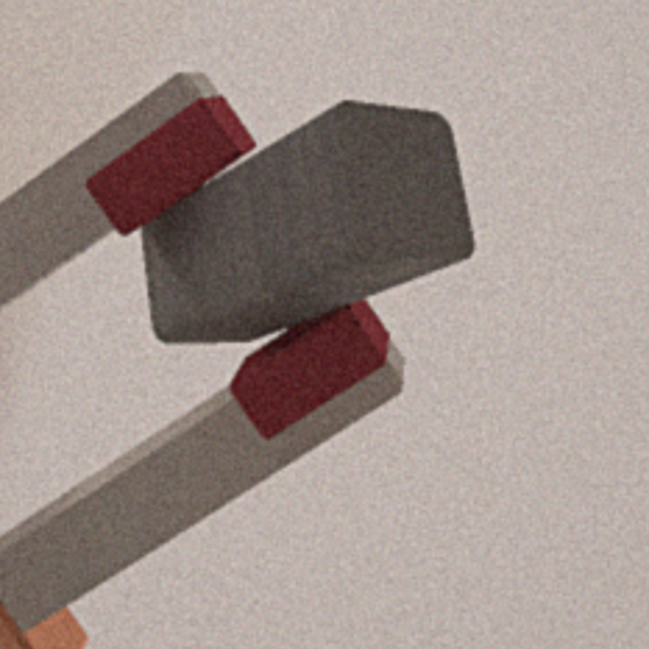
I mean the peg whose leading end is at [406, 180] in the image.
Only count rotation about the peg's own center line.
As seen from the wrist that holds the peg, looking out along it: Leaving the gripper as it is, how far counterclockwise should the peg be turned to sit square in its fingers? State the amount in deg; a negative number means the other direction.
-31
